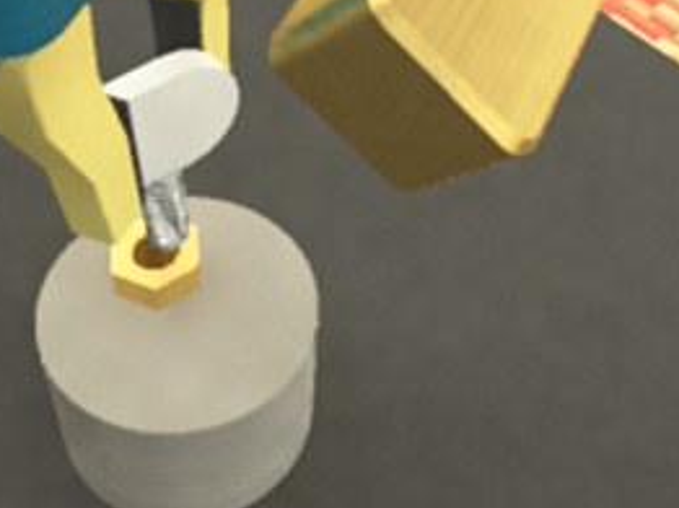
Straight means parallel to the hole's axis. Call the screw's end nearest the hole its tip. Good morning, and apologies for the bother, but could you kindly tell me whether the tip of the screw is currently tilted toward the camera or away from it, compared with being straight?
Away
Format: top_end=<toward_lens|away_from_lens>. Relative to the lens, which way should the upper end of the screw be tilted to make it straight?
top_end=away_from_lens
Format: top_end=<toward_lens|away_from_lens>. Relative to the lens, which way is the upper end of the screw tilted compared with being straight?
top_end=toward_lens
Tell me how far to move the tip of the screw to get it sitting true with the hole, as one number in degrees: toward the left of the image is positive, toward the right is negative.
2°
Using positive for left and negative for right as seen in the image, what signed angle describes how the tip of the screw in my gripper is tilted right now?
-2°
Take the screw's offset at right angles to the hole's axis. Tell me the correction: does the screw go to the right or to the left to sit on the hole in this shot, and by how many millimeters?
To the left, 3.4 millimeters
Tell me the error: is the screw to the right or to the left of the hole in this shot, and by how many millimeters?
To the right, 3.4 millimeters
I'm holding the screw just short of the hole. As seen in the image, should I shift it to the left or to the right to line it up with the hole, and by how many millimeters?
To the left, 3.4 mm
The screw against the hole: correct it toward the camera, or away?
away
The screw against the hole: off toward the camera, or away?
toward the camera
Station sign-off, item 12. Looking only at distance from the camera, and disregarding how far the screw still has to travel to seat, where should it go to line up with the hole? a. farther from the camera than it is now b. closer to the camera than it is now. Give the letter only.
a
